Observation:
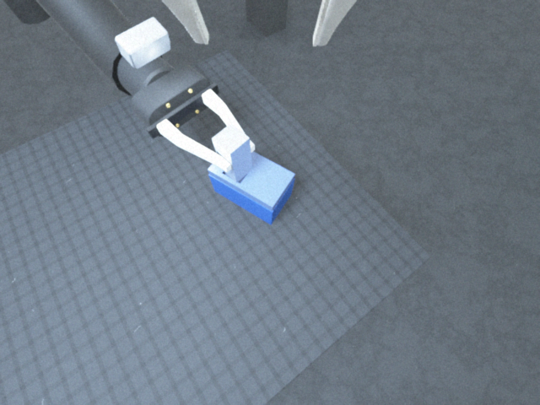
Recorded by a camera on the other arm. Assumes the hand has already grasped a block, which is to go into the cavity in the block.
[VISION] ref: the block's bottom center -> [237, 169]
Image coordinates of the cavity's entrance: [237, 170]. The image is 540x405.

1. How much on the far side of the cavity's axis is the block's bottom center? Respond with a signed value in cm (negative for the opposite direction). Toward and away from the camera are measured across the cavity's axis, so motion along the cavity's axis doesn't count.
-0.03
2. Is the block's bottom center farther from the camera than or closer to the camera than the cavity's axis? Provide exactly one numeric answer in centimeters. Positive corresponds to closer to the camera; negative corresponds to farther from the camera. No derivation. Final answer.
0.03
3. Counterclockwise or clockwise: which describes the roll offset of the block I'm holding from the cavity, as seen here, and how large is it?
Clockwise, 12.2°.
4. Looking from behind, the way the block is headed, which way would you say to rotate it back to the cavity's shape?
Counterclockwise.
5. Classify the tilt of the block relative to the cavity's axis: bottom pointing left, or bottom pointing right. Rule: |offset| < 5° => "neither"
neither
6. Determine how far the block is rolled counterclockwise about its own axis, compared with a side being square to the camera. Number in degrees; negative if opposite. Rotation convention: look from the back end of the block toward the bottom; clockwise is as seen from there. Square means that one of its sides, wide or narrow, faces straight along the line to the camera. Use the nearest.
32.7
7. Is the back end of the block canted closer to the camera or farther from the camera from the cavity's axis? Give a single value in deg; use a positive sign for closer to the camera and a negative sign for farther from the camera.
1.0
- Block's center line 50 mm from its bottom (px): [232, 147]
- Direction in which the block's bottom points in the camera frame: [0.01, 0.39, 0.92]
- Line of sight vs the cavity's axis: 31.6°
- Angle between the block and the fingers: 90.3°
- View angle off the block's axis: 30.7°
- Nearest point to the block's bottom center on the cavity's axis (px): [237, 169]
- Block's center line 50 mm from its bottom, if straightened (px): [233, 146]
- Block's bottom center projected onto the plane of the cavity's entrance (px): [237, 170]
